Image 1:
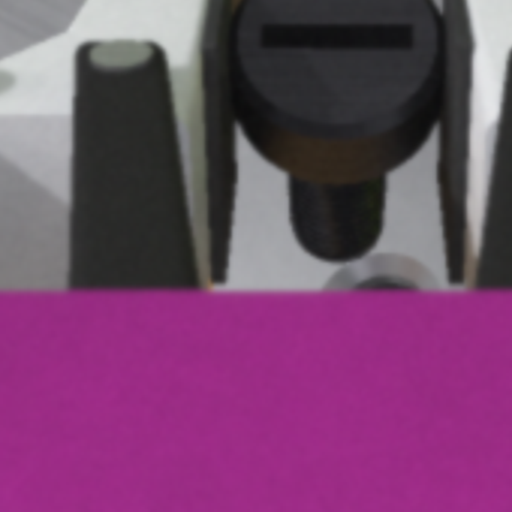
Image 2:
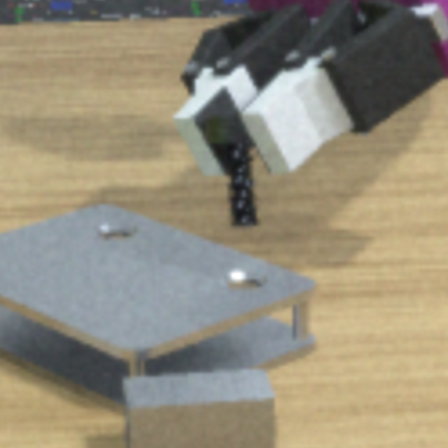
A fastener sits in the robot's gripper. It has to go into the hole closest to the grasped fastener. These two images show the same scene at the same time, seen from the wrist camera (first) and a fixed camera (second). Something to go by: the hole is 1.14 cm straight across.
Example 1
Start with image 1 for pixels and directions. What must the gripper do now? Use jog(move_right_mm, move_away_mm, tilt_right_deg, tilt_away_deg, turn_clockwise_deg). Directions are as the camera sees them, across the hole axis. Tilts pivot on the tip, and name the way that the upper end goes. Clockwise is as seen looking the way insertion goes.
jog(0.1, 0.5, -10, 14, 0)
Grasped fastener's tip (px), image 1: (337, 222)
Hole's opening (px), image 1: (377, 309)
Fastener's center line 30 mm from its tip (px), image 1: (337, 74)
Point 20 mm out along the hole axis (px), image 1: (333, 209)
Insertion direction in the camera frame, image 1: [0.25, 0.63, 0.73]
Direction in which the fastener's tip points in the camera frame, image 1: [0.00, 0.52, 0.85]
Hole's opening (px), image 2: (244, 280)
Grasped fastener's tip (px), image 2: (244, 226)
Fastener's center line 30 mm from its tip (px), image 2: (236, 132)
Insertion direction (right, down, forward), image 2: [0.01, 0.92, 0.39]
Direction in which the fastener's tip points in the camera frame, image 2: [0.08, 0.99, 0.11]
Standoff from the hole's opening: 18 mm
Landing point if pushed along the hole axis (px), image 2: (245, 279)
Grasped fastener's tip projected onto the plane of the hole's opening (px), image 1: (377, 313)
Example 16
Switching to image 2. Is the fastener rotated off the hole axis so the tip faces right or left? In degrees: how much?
Right, 3.7°
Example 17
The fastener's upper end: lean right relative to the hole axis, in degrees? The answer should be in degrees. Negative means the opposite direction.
-3.7
